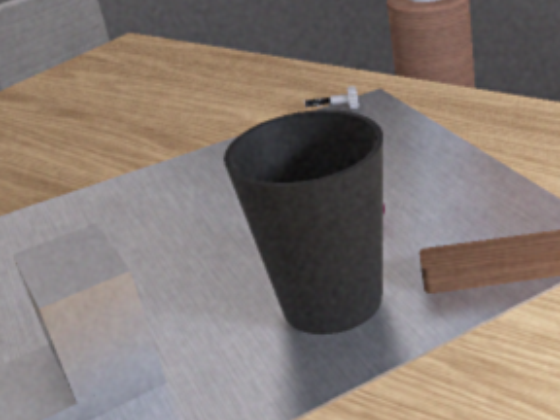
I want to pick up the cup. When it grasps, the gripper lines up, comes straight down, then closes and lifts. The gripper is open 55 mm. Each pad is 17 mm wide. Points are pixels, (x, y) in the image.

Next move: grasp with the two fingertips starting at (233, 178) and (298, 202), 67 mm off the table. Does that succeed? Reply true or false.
true
